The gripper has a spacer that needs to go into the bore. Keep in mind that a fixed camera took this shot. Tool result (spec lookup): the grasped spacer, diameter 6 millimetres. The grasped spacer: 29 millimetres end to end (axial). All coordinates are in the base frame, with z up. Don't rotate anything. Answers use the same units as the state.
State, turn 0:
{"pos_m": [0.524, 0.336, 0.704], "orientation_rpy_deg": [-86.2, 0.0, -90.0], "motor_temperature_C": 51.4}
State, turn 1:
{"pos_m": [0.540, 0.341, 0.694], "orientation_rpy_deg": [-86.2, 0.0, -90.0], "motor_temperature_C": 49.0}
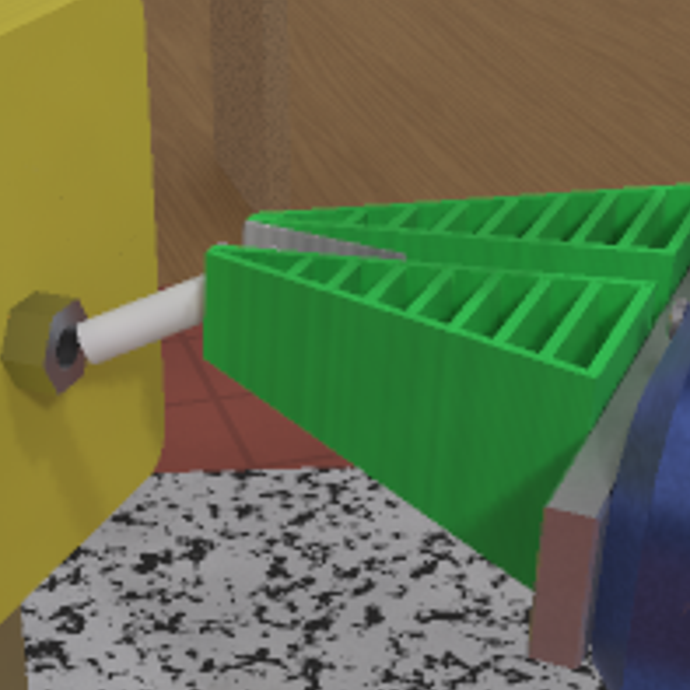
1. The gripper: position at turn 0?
[0.524, 0.336, 0.704]
